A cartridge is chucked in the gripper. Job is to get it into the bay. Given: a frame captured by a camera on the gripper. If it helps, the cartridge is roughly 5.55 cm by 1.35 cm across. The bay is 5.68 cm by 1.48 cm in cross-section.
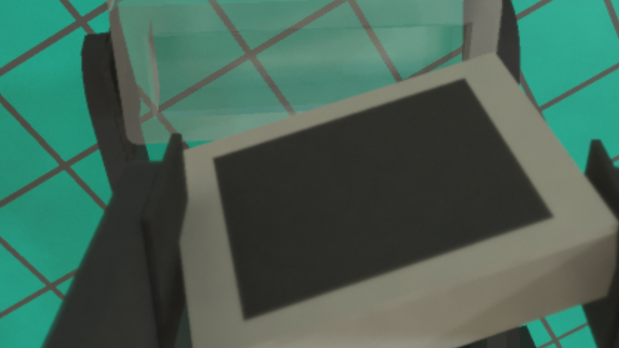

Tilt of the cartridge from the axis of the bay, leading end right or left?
Left

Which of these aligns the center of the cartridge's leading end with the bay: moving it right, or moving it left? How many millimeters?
2.0 mm left

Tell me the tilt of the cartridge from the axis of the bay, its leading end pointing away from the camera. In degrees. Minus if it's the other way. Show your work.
Leading end at (341, 131)
30 mm back along its center line: (390, 253)
If it were straight, that would be at (371, 238)
The difference has a component of 20.3 px farther from the camera
At about 5.55 px/mm, that's 20.3 / 5.55 = 3.7 mm
Its rear end leans asin(3.7 / 30) = 7° that way, so its leading end points closer to the camera
=> -7

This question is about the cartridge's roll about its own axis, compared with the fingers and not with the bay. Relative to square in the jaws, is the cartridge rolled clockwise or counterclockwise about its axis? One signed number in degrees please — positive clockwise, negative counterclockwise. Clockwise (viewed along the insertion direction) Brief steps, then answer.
Across its leading end, its midline runs from (186, 181) to (492, 83)
Square in the fingers, that would run from (178, 152) to (491, 112)
So it's rolled about 13° counterclockwise
=> -13

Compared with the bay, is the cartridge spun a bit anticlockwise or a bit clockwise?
anticlockwise

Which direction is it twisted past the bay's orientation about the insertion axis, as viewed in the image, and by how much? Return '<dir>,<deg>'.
counterclockwise,14

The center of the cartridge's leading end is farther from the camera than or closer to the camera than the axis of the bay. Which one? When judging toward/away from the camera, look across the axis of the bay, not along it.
Farther

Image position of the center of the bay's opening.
(313, 70)

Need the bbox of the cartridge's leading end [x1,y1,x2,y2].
[174, 54, 495, 207]

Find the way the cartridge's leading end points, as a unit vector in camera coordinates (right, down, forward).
[-0.26, -0.62, 0.74]

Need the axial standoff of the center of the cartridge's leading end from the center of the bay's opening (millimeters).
16.5

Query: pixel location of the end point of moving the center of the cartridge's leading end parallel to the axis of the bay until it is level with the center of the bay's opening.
(329, 87)
